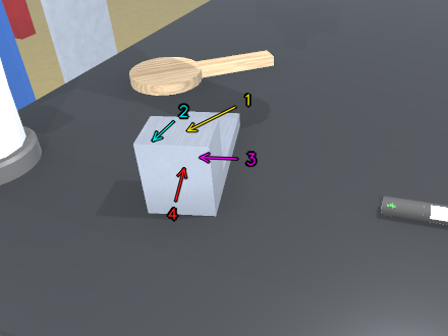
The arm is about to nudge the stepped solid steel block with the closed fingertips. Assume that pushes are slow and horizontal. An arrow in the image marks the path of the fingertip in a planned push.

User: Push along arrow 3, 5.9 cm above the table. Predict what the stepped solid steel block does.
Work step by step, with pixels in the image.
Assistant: The push goes from (237, 158) to (200, 157).
In the image, it goes mostly left.
The center of mass is at (191, 157). Projected to the push's height, it's at (187, 126).
The push's line passes below the center of mass.
Pushing left, below the center of mass, turns it clockwise.
Answer: It slides, and turns clockwise by about 15° (seen from above).
